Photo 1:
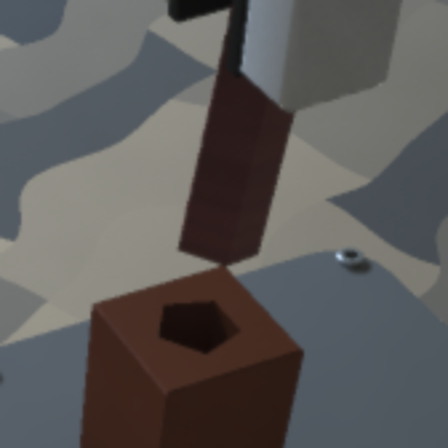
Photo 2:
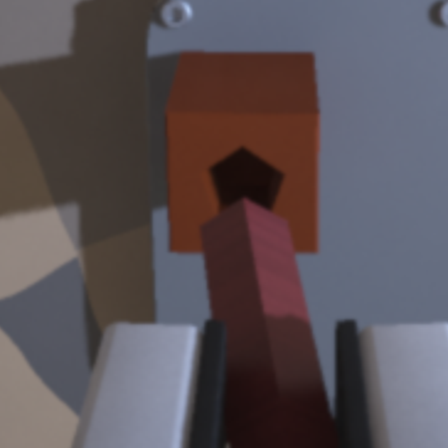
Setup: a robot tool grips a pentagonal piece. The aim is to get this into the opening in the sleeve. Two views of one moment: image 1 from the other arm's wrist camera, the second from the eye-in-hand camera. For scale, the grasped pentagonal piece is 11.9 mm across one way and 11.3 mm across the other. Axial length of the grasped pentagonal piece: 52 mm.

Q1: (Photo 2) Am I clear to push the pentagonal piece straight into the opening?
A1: Not yet. Swing the pentagonal piece's back end 8 degrees left and 10 degrees toward the camera, pivoting on its leading end. Move the pentagonal piece 0.6 mm left and 1.4 mm toward the camera. Then guide it straight in.
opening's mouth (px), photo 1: (196, 325)
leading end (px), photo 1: (214, 246)
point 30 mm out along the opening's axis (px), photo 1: (223, 150)
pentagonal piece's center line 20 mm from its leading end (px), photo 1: (247, 110)
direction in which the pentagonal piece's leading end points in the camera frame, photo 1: [-0.11, 0.81, 0.57]
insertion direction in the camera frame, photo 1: [0.01, 0.69, 0.72]
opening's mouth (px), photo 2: (242, 186)
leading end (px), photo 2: (243, 234)
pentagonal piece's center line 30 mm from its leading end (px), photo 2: (269, 383)
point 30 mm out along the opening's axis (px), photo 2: (235, 282)
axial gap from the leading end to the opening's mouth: 13.5 mm
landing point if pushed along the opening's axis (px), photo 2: (246, 195)
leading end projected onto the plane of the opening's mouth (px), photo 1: (203, 320)
